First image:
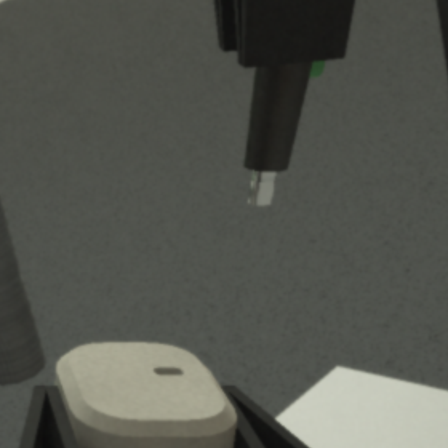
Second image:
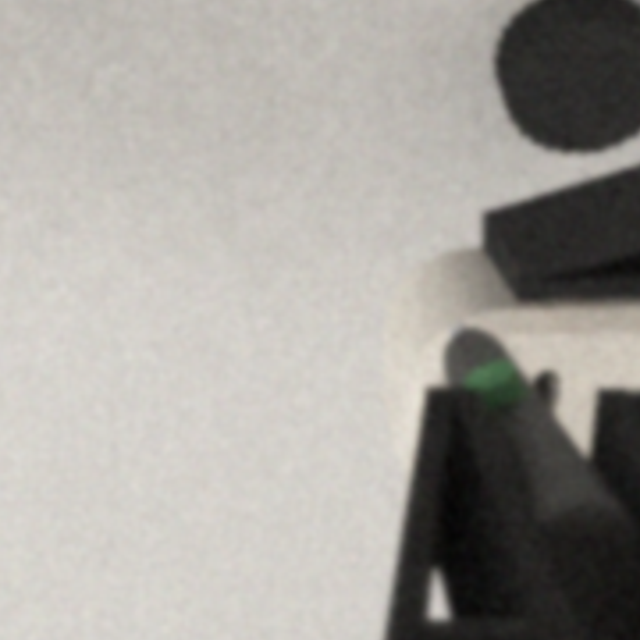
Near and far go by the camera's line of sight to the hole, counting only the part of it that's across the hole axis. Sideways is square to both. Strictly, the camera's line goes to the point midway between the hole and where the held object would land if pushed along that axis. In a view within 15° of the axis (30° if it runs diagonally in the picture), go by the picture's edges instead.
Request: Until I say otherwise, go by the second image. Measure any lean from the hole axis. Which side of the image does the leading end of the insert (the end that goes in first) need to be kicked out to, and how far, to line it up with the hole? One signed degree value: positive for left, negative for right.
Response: -2.2°

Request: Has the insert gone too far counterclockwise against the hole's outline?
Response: Yes

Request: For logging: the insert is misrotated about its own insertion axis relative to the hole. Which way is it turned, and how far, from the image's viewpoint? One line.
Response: counterclockwise 23.5 degrees

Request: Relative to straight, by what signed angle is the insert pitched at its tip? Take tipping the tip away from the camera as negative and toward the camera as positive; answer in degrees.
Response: -1.9°

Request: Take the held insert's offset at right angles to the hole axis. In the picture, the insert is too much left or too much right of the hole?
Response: Too much left

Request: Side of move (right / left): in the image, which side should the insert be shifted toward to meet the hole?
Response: Right

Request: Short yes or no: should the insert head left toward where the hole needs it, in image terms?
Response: No

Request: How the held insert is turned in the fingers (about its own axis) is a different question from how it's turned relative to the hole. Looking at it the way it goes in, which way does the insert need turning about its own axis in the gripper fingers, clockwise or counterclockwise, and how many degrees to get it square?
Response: 26.4° clockwise

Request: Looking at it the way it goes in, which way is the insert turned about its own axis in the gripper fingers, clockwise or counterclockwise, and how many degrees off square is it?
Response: 26.4° counterclockwise

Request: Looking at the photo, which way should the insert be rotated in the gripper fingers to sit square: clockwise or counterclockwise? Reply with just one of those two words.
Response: clockwise

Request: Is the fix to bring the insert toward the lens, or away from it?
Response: Away from the lens, 17 mm.
